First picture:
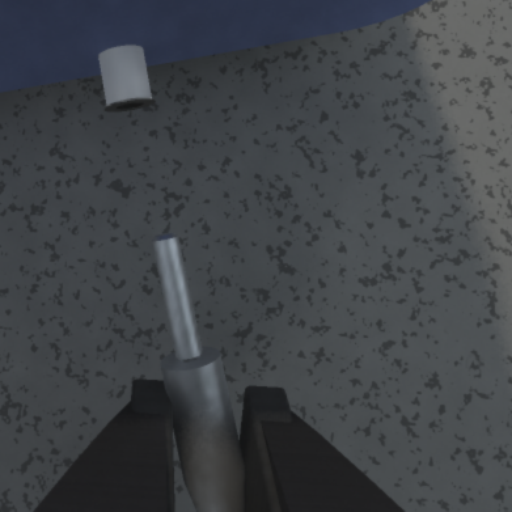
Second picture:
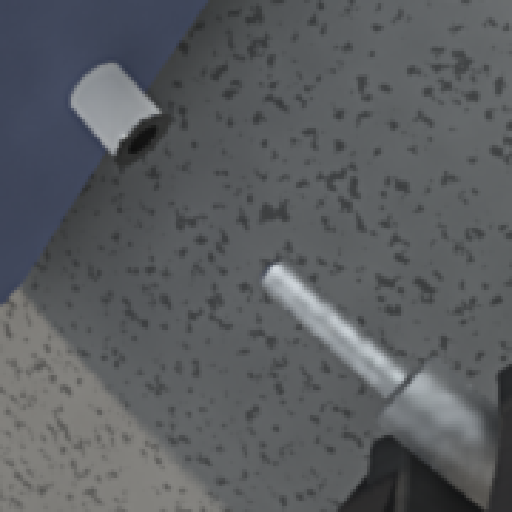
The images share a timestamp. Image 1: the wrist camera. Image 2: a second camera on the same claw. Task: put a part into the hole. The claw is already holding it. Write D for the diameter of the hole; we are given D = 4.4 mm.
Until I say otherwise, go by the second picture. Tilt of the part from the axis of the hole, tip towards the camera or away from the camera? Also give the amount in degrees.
0°

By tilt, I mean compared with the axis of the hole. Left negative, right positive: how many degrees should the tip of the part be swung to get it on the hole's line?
2°

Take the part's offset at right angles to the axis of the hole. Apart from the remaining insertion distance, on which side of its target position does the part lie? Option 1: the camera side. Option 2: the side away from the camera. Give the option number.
1

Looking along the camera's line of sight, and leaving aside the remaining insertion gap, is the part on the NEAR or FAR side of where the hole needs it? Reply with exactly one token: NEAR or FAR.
NEAR

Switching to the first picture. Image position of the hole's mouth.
[129, 105]

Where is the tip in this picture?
[164, 234]

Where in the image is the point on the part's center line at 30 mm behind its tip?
[208, 444]

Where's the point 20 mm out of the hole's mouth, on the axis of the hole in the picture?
[151, 232]

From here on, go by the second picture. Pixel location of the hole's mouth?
[142, 139]

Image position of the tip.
[268, 267]

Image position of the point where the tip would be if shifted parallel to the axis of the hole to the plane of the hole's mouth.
[138, 130]

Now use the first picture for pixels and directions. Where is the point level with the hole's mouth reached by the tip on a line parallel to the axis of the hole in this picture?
[140, 101]

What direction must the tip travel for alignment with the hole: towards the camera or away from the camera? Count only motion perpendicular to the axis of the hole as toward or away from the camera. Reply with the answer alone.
away

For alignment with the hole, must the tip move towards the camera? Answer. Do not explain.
no

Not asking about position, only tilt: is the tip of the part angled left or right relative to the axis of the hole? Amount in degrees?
left, 2°

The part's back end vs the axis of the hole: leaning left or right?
right
